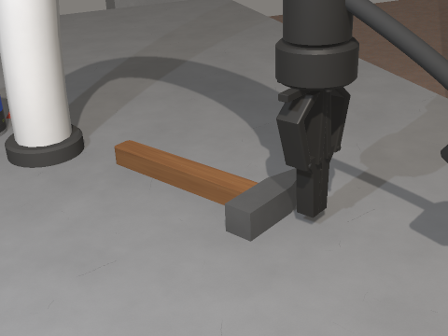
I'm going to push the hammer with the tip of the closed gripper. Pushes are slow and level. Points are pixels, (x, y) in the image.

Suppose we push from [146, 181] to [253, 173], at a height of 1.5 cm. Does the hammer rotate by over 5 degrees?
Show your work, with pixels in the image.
In the image, it goes mostly right.
The center of mass is at [257, 199].
The push's line passes above the center of mass.
Pushing right, above the center of mass, turns it clockwise.
Answer: Yes
